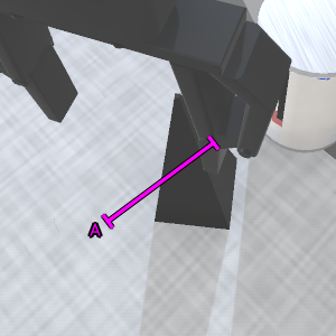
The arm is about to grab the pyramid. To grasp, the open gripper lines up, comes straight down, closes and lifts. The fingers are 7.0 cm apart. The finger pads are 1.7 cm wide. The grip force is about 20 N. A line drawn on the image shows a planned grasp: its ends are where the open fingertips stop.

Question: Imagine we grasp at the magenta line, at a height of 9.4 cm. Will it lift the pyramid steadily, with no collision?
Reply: No
